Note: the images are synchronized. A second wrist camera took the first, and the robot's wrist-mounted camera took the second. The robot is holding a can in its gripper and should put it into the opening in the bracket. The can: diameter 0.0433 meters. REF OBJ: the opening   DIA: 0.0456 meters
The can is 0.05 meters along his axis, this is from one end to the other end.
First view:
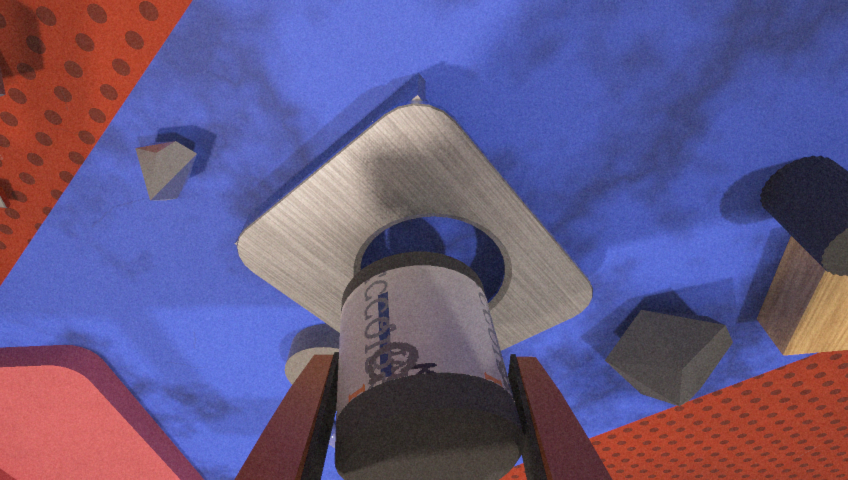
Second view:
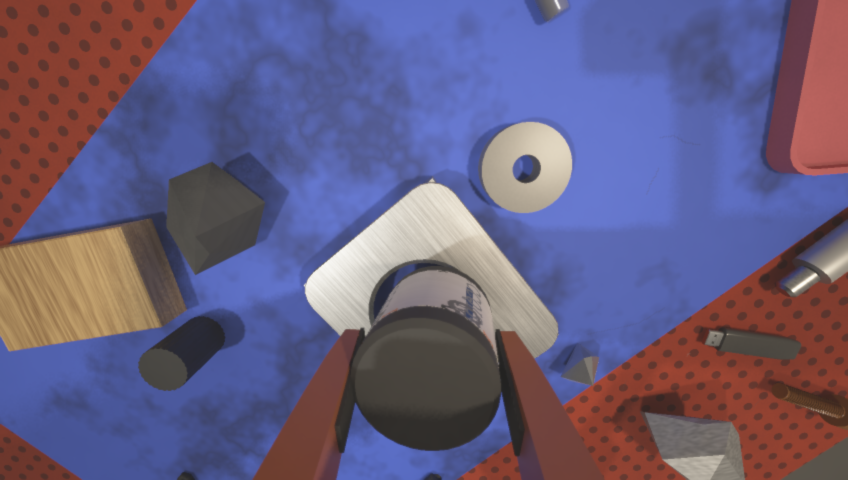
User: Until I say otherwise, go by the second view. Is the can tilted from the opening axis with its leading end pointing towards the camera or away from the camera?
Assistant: away
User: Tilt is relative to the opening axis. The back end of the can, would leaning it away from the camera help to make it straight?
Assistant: Yes
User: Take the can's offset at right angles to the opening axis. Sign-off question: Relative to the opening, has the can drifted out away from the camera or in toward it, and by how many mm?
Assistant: In toward the camera, 3 mm
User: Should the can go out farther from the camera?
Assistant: Yes
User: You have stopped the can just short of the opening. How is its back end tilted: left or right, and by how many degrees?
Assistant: Left, 6°
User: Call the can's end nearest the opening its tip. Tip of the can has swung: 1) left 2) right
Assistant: 2
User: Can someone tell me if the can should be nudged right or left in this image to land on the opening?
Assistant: It should be nudged left.
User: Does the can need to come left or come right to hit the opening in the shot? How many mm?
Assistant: Left, 6 mm
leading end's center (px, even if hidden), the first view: (413, 299)
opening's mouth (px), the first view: (432, 277)
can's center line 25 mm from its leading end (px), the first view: (421, 370)
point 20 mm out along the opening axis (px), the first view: (432, 327)
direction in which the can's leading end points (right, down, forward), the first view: [-0.09, -0.65, 0.76]
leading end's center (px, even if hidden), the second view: (438, 313)
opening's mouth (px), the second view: (424, 312)
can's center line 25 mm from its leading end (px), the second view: (432, 345)
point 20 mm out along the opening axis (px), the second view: (423, 337)
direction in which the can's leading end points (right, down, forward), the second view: [0.13, -0.23, 0.96]
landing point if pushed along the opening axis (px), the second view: (438, 306)
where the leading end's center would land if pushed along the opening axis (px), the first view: (413, 284)
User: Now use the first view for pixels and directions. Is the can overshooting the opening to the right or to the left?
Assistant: left
